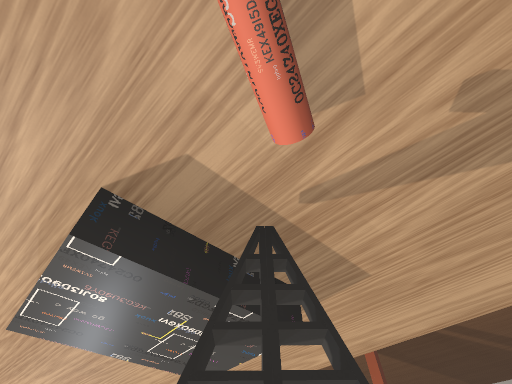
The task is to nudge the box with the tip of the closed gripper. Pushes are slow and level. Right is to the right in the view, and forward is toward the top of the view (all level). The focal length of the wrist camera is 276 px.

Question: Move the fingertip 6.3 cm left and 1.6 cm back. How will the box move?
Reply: It slides, and turns counterclockwise by about 20° (seen from above).

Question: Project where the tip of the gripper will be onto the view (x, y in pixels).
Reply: (135, 254)

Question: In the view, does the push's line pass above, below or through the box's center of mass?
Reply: Above it

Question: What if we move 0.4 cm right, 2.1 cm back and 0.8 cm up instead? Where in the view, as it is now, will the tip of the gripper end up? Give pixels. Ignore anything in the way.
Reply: (273, 273)

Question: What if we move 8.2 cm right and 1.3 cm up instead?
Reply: (460, 253)

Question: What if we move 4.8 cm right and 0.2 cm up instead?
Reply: (371, 233)

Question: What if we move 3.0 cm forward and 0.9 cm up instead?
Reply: (267, 194)
